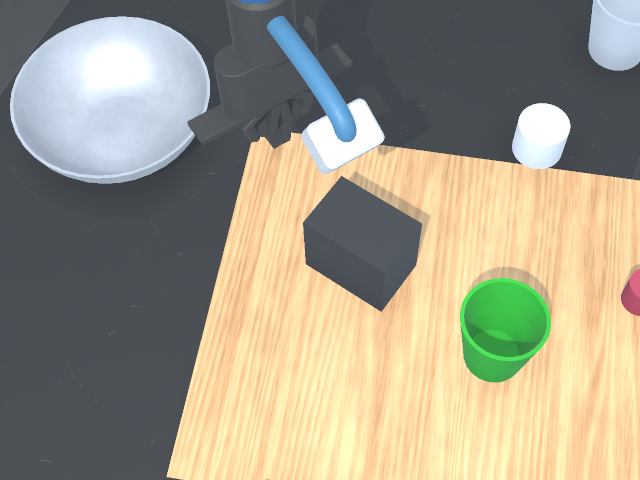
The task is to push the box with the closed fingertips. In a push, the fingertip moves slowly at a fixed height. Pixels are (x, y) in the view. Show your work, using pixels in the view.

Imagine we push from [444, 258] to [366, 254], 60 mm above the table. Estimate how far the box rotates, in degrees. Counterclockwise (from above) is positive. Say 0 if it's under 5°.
Center of mass: [361, 244]
Looking along the push, its line passes 20 mm left of the center of mass.
Pushing on the left turns it clockwise.
Answer: -23
